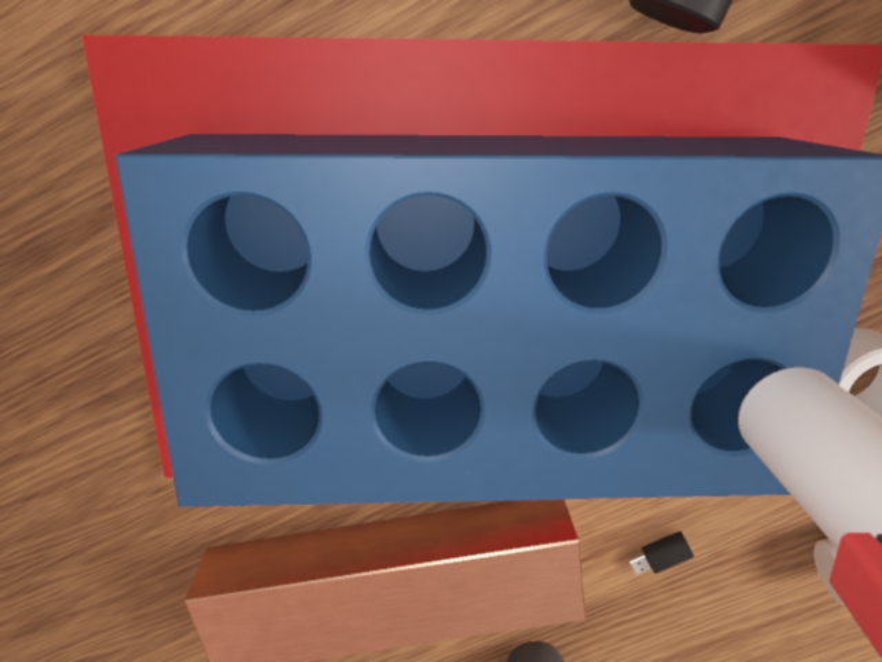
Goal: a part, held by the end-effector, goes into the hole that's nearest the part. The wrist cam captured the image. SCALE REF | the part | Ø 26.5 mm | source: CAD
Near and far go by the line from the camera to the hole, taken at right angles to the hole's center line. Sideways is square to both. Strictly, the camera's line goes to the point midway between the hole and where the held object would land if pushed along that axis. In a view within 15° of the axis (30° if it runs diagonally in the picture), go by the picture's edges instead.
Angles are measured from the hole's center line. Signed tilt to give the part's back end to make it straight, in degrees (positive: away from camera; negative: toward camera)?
+3°

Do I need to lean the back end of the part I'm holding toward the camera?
No.

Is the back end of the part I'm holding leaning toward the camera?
Yes.

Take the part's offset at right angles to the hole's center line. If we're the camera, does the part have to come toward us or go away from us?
toward us

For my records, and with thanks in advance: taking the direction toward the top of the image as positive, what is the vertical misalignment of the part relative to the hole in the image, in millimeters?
+7.2 mm

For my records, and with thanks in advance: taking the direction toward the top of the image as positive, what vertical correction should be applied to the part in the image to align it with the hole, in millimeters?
-7.2 mm

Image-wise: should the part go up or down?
Down
